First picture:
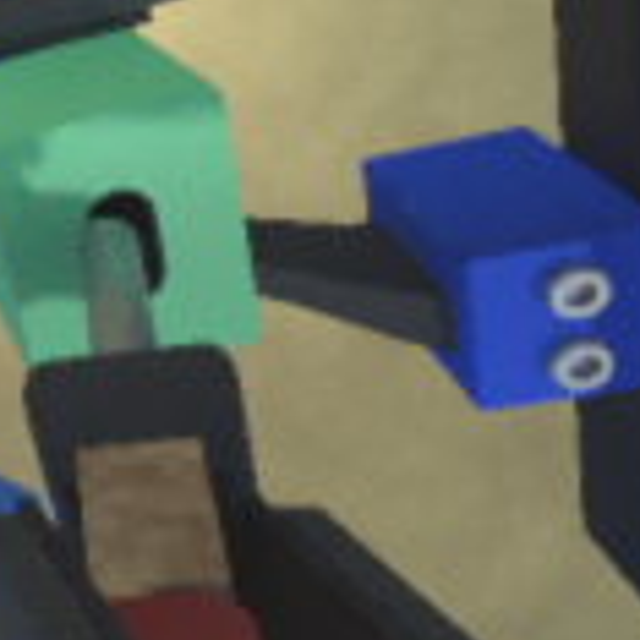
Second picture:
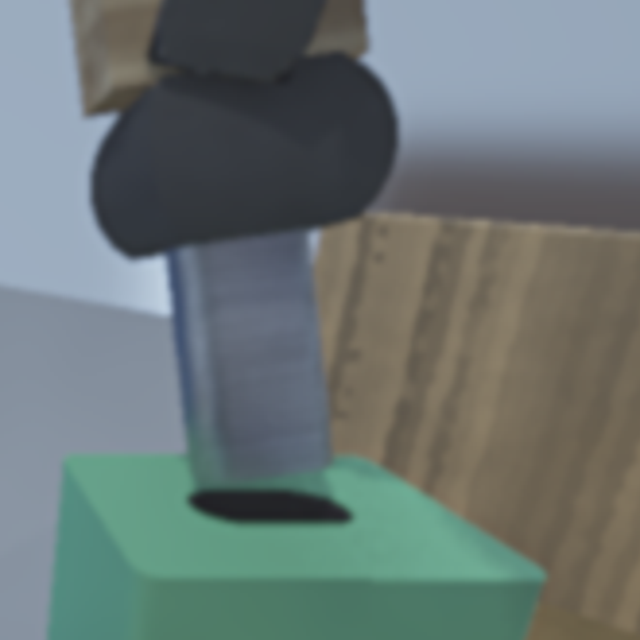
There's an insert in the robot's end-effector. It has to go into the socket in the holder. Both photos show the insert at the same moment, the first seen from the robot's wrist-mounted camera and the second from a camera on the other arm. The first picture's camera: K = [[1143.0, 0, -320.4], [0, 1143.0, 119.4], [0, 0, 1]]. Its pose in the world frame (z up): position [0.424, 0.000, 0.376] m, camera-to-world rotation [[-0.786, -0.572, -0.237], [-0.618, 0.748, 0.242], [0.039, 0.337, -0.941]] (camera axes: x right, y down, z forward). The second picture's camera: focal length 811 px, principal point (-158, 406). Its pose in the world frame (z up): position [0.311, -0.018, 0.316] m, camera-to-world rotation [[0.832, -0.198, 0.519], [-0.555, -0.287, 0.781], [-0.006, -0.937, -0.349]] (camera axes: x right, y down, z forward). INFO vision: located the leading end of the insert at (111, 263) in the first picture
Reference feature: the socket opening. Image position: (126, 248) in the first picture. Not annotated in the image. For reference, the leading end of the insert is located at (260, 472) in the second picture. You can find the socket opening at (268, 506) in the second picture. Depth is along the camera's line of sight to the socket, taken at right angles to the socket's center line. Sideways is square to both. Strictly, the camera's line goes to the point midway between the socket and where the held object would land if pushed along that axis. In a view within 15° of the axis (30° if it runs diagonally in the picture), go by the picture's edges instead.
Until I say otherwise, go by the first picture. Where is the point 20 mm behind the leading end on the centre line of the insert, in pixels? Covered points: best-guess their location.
(142, 444)
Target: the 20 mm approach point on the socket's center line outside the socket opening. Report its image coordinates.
(235, 377)
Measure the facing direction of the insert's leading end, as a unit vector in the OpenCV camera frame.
[0.20, -0.53, 0.83]
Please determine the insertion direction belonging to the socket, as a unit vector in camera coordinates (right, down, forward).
[-0.01, -0.34, 0.94]
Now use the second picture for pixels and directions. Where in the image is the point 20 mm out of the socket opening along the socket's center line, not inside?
(321, 223)
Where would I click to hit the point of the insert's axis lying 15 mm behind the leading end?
(238, 269)
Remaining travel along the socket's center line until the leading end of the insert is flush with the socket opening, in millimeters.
1.8 mm
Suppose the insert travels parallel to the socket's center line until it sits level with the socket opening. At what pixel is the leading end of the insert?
(256, 495)
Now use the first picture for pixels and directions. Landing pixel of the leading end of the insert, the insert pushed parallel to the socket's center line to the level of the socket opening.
(103, 253)
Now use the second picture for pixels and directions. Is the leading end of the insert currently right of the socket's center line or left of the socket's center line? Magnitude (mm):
0.9 mm left
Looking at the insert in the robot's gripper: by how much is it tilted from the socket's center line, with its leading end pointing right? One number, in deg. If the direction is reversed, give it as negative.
14.6
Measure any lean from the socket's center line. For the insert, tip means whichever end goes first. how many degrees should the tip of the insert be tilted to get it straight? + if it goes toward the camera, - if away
-9.8°
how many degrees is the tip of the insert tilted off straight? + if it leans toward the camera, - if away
+9.8°
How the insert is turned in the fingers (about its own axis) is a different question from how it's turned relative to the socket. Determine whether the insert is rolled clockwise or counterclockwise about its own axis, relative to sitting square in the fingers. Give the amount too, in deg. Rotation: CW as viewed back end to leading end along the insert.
20.3° counterclockwise
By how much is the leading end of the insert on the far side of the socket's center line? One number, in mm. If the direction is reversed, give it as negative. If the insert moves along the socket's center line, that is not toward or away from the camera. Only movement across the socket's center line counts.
1.7
